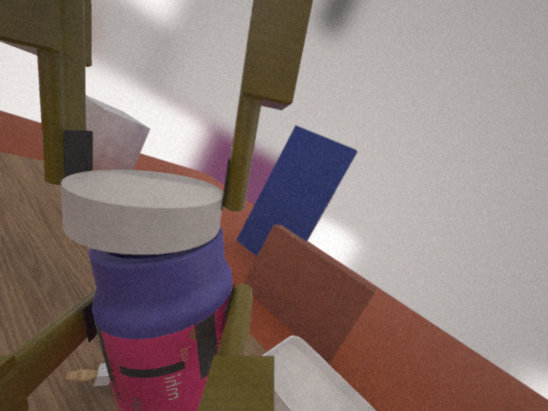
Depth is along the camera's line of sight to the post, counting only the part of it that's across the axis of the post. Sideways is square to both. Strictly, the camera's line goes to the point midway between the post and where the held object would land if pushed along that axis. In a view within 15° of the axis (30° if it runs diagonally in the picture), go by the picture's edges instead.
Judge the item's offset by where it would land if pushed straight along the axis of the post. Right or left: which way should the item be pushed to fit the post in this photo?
It should be pushed to the right.
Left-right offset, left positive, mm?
3.4 mm
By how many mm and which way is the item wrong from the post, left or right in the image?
3.4 mm left
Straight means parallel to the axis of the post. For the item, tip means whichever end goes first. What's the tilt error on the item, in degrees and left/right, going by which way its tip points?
10° left
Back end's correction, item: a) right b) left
b
